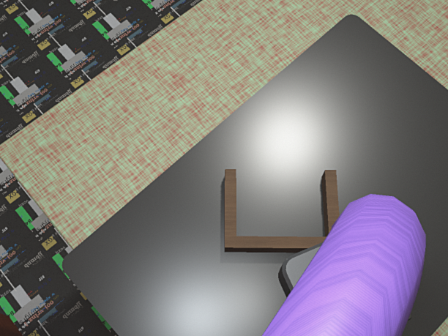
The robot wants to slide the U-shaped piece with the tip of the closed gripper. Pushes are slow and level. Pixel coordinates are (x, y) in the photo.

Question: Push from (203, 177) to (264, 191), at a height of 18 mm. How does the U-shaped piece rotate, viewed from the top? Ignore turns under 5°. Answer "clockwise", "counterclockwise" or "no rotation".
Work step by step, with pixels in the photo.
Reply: In the photo, it goes mostly right.
The center of mass is at (281, 222).
The push's line passes above the center of mass.
Pushing right, above the center of mass, turns it clockwise.
Answer: clockwise
